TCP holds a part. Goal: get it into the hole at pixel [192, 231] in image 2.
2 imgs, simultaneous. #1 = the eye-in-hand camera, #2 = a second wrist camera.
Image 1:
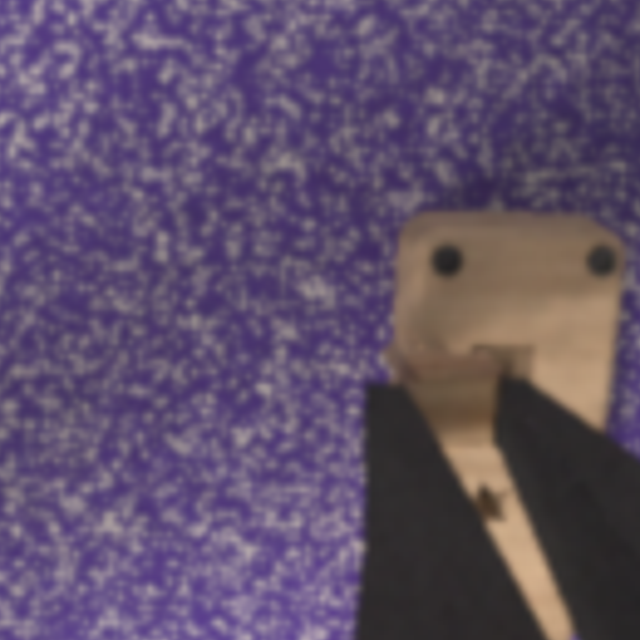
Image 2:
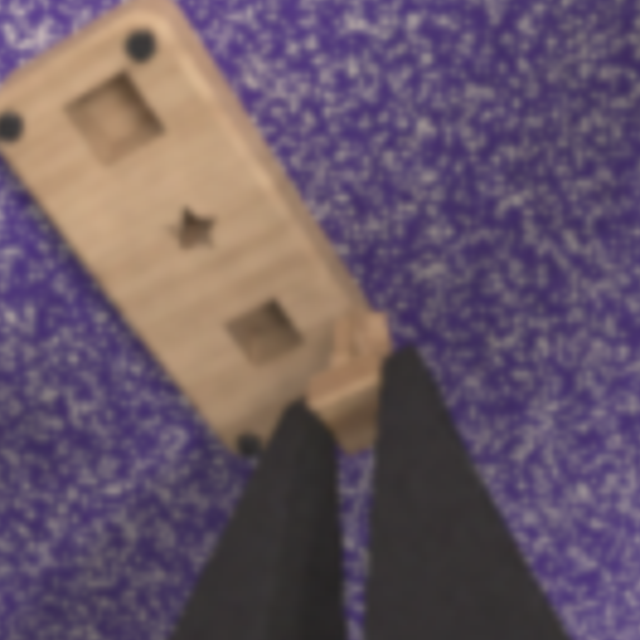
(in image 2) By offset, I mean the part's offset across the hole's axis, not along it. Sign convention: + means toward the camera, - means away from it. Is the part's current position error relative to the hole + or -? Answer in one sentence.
The error is -.
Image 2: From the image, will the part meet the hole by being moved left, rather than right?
Yes
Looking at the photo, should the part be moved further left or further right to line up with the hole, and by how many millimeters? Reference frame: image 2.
Further left, 32.2 mm
